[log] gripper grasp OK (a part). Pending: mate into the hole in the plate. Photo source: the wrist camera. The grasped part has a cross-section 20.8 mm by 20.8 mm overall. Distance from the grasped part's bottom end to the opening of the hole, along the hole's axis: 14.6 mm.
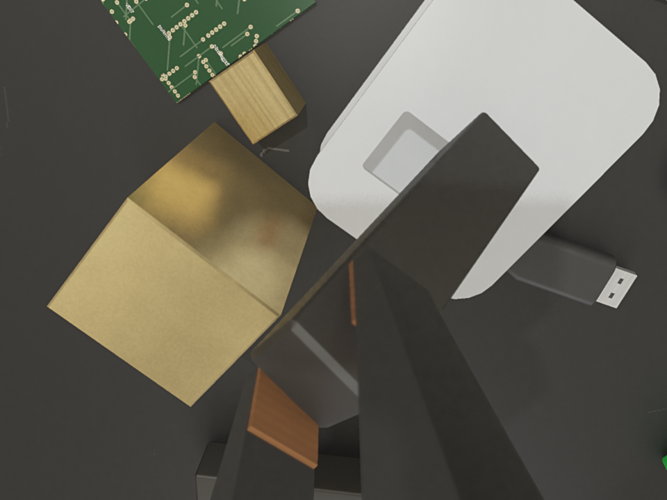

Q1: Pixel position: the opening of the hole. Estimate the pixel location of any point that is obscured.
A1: x=411, y=160

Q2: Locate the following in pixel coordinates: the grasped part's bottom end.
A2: x=487, y=159

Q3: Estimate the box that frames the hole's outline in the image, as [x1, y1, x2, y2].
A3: [360, 109, 463, 208]

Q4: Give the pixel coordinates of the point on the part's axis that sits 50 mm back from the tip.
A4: x=396, y=270

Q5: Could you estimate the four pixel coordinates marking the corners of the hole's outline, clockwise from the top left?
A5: x=405, y=109, x=463, y=153, x=417, y=208, x=360, y=166

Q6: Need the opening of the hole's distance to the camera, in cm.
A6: 18.3 cm

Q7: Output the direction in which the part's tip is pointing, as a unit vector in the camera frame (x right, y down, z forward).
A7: [0.54, -0.57, 0.62]

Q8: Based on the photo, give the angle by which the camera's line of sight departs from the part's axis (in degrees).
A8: 36°

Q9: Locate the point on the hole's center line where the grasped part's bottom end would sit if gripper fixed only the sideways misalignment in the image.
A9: x=412, y=176

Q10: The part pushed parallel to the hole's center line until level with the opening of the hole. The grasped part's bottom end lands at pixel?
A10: x=481, y=144

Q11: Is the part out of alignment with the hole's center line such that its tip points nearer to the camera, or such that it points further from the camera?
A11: nearer

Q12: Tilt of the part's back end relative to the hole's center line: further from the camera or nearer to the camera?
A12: further

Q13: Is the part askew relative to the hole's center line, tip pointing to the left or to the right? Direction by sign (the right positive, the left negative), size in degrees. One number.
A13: 31

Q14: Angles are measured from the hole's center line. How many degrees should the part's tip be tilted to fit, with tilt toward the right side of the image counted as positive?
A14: -31°

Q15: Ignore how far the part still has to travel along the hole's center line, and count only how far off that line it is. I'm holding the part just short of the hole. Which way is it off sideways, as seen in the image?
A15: Right.

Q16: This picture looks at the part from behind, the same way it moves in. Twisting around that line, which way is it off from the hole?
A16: Clockwise.

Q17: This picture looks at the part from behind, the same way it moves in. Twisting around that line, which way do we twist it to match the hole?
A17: Counterclockwise.

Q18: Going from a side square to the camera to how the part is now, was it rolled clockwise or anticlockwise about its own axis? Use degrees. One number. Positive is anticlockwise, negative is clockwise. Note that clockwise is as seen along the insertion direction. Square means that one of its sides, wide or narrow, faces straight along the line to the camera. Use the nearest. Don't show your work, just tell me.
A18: -10

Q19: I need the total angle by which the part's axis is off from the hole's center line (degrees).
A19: 31°
